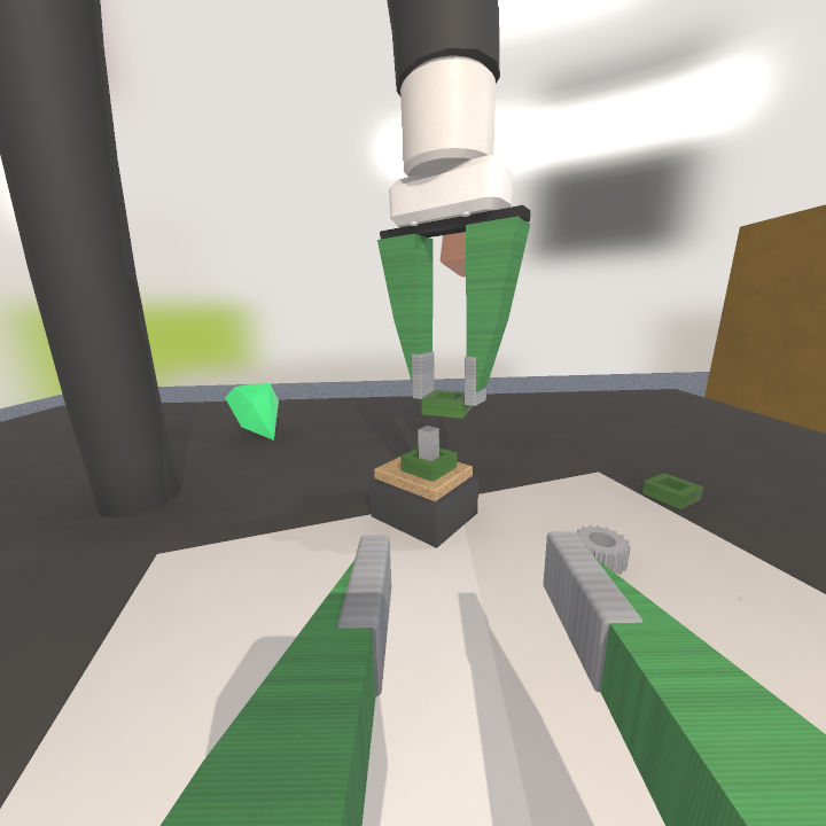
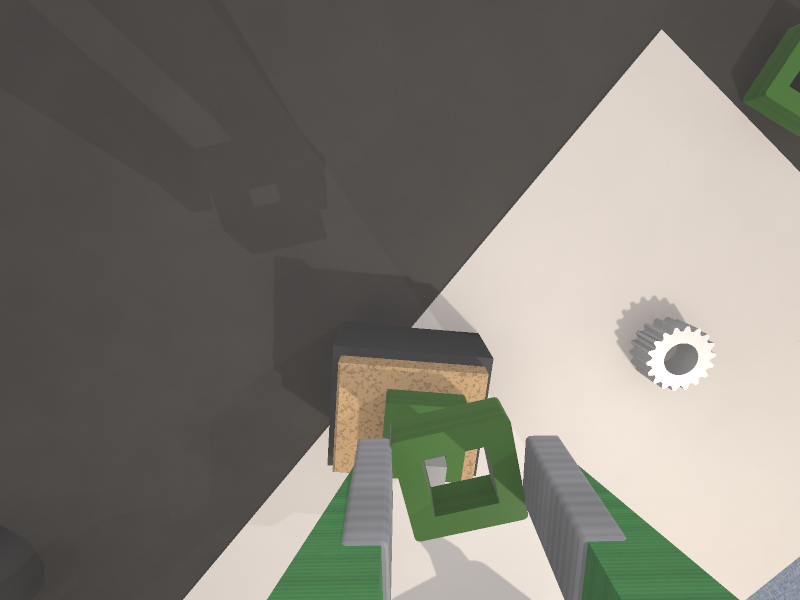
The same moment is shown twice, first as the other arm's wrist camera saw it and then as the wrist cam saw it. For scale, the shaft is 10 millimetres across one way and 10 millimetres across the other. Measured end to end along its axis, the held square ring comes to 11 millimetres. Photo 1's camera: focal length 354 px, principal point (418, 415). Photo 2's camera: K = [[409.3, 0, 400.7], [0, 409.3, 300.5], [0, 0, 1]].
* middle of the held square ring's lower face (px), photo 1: (447, 410)
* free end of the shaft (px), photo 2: (428, 481)
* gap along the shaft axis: 9.5 mm
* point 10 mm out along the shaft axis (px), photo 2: (430, 505)
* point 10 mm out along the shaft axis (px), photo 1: (428, 414)

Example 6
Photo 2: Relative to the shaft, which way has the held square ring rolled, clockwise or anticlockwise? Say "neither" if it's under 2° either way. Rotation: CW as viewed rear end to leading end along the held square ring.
anticlockwise

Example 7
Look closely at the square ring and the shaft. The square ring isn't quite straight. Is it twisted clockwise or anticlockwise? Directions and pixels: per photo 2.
anticlockwise
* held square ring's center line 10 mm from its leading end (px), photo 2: (460, 481)

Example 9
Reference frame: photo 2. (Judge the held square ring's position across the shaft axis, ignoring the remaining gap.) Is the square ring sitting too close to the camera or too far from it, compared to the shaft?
Too close

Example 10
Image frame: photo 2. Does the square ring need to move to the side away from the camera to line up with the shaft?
Yes
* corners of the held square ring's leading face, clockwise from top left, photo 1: (420, 414), (434, 403), (472, 407), (462, 418)
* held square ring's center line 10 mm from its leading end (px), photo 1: (447, 396)

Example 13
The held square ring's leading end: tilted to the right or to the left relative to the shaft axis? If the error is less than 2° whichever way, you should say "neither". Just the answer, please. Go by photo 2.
neither
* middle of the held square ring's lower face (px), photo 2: (454, 455)
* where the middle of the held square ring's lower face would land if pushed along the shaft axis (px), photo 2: (449, 434)
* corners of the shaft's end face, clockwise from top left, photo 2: (412, 464), (446, 467), (443, 496), (409, 494)

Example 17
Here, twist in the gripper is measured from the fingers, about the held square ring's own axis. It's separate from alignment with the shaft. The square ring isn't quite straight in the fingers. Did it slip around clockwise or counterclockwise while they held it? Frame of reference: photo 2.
It slipped around counterclockwise, 12 degrees.

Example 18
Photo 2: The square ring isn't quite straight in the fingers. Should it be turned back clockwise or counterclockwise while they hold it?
It should be turned back clockwise, 12 degrees.
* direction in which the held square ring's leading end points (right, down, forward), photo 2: [-0.02, -0.24, 0.97]
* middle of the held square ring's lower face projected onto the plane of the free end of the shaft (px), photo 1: (447, 424)
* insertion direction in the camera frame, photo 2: [-0.01, -0.24, 0.97]

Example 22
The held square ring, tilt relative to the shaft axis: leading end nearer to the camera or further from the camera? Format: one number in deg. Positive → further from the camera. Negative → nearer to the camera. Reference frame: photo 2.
0
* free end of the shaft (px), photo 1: (428, 428)

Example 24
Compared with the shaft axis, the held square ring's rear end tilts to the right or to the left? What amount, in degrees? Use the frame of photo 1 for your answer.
1° right
